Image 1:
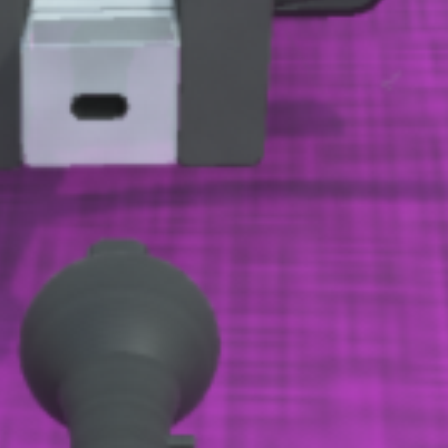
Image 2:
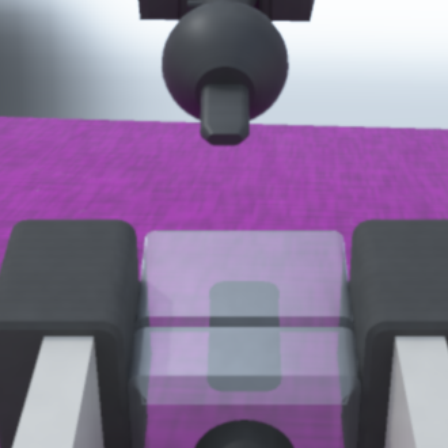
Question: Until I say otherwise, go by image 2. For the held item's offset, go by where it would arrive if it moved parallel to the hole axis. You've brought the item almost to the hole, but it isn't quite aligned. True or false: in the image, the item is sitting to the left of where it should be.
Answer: True
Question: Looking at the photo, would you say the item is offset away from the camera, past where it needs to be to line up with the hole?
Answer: Yes
